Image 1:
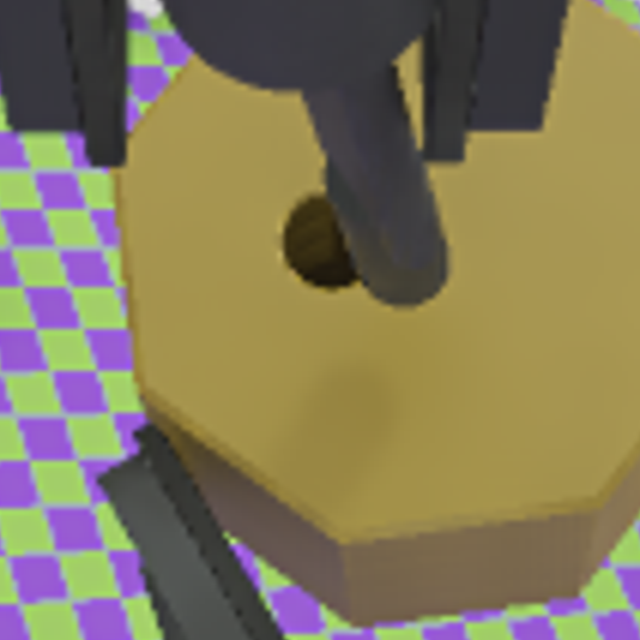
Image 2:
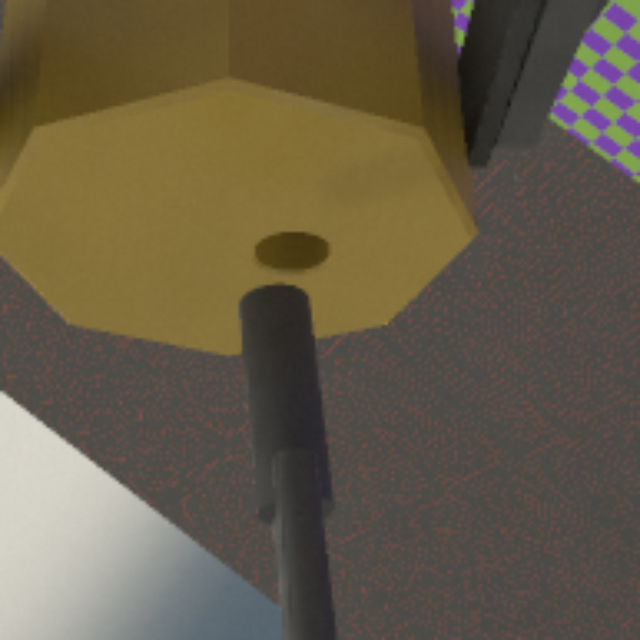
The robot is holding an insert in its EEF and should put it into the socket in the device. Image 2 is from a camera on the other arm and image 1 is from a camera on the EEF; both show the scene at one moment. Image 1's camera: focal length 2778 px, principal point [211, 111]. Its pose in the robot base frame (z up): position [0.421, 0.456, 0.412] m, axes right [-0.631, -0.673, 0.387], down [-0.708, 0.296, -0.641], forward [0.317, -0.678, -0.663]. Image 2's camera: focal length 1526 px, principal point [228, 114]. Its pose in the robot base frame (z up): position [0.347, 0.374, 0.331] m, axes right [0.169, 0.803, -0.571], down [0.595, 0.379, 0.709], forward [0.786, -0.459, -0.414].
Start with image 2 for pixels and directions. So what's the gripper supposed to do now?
Swing the insert's tail end 4° left and 2° to the near side, pivoting on its leading end. Move the insert 1.8 mm right and 6.9 mm to the far side. Then guide it straight in.
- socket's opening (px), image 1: [331, 239]
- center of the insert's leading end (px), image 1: [404, 264]
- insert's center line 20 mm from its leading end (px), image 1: [374, 172]
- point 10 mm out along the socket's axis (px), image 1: [326, 195]
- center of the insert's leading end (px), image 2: [273, 300]
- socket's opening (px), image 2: [292, 254]
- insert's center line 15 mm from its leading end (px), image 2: [290, 458]
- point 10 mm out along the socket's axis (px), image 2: [295, 346]
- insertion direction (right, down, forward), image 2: [0.00, -0.80, 0.60]
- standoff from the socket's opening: 9.2 mm
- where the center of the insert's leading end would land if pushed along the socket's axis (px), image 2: [272, 215]
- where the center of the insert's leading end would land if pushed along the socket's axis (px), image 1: [405, 302]
